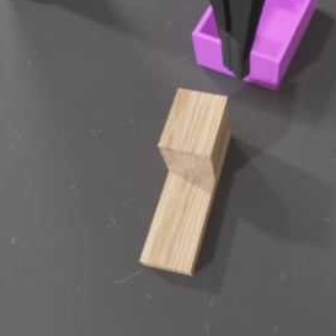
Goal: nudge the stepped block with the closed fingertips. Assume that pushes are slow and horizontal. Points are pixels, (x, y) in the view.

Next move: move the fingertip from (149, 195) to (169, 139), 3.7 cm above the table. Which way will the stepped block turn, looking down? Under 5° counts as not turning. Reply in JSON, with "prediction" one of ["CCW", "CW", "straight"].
{"prediction": "CW"}
